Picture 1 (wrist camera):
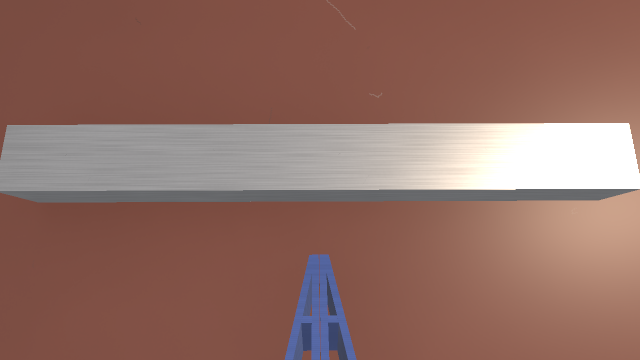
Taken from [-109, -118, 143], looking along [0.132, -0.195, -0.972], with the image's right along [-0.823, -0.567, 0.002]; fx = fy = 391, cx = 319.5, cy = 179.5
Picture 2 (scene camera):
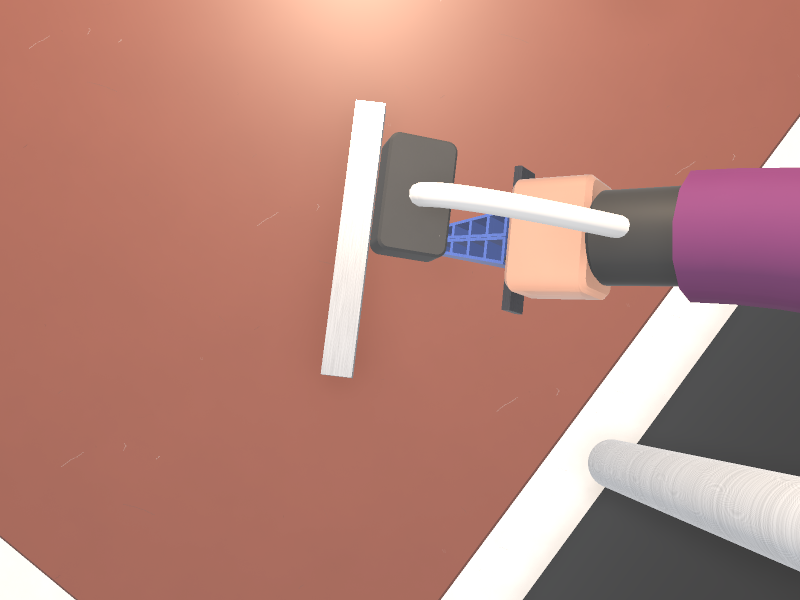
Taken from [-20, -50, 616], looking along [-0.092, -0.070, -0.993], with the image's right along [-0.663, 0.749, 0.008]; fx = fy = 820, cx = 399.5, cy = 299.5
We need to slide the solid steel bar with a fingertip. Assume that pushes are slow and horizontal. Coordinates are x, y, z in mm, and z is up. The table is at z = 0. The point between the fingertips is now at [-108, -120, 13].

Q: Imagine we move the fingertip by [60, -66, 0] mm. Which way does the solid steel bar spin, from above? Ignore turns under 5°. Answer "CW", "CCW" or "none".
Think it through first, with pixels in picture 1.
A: The push goes from [319, 267] to [288, 26].
In picture 1, it goes mostly up.
The center of mass is at [318, 164].
The push's line passes left of the center of mass.
Pushing up, left of the center of mass, turns it clockwise.
Answer: CW

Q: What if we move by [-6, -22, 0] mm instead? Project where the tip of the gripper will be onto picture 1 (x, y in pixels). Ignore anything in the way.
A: [371, 222]
